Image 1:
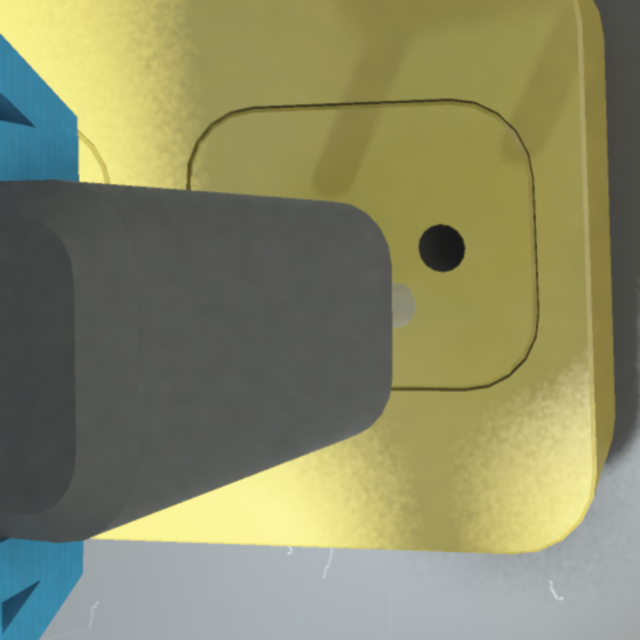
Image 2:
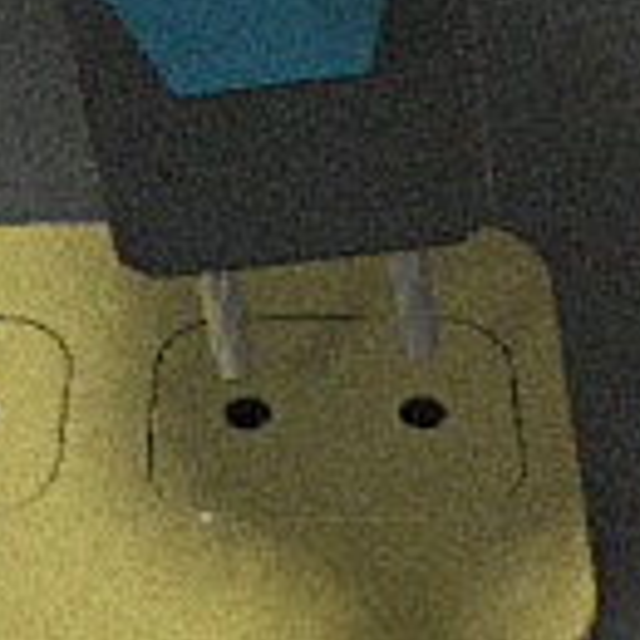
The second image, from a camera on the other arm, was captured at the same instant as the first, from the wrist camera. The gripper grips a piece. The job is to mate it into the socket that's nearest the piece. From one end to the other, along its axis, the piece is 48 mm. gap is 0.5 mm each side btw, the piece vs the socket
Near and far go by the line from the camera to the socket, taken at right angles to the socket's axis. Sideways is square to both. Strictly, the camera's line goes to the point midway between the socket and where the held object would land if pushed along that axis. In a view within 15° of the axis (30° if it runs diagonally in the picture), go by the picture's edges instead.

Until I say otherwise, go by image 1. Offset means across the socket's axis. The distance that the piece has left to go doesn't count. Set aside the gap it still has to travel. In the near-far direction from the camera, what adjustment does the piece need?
Move it nearer the camera.
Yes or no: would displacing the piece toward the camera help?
Yes
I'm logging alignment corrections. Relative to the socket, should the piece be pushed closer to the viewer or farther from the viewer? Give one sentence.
It should be pushed closer to the viewer.
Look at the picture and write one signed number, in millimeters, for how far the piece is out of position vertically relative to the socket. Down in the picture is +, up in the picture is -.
+3.3 mm
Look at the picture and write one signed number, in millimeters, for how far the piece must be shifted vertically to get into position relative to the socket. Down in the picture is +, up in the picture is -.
-3.3 mm
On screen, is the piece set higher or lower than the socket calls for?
lower
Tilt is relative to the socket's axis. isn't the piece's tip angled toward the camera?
yes
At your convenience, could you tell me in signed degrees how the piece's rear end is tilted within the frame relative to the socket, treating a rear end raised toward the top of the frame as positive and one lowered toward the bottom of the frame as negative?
+10°
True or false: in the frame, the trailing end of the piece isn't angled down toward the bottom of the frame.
True
